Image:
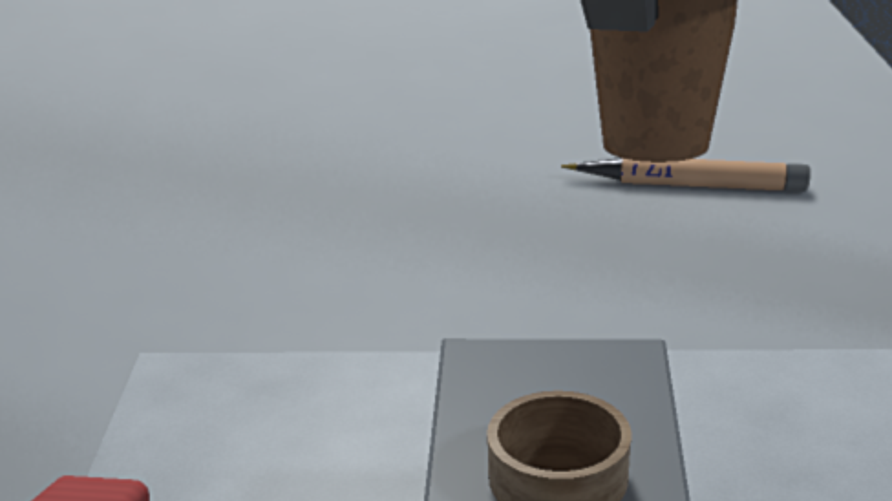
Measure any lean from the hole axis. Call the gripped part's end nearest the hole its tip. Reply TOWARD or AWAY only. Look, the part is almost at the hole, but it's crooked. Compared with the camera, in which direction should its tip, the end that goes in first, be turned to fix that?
AWAY
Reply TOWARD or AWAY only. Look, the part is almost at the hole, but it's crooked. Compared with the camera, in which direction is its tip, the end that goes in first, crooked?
TOWARD
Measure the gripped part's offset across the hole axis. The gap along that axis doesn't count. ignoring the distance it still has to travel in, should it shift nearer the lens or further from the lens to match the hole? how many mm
nearer the lens, 15 mm
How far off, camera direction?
15 mm too far from the camera.
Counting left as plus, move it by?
15 mm
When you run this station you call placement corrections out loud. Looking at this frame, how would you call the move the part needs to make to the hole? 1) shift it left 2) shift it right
1
